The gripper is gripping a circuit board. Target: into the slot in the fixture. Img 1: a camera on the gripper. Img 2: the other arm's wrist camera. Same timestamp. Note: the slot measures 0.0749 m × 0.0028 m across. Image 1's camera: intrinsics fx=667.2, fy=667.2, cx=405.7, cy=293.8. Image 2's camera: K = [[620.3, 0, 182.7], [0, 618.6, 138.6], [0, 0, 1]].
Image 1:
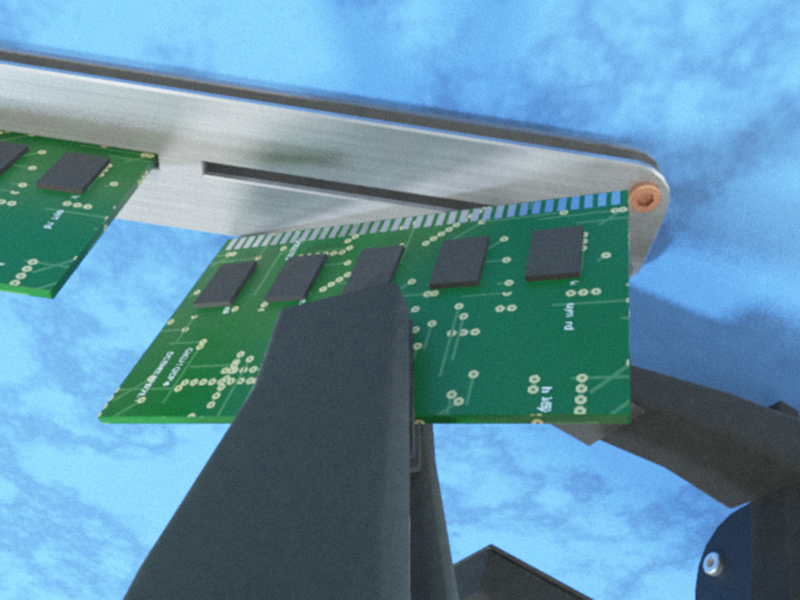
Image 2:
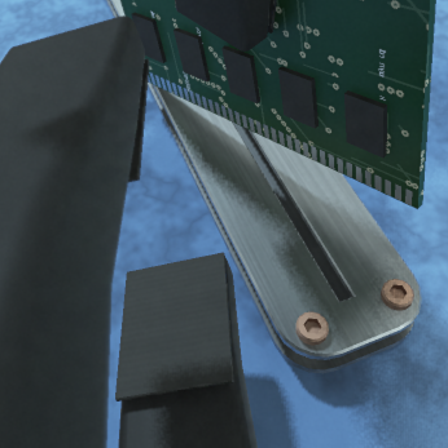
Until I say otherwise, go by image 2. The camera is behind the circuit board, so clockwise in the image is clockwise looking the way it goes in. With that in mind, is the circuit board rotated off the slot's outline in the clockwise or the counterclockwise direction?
It's rotated off in the counterclockwise direction.
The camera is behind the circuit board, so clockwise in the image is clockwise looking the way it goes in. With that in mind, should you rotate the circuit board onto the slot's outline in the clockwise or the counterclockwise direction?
Rotate it in the clockwise direction.
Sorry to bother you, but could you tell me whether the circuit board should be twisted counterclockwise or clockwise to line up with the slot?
Clockwise
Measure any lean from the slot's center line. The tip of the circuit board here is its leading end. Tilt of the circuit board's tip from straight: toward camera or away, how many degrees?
Toward, 7°
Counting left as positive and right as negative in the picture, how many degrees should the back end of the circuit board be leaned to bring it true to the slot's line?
-8°
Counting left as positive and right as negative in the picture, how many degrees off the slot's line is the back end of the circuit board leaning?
8°
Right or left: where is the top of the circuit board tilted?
left
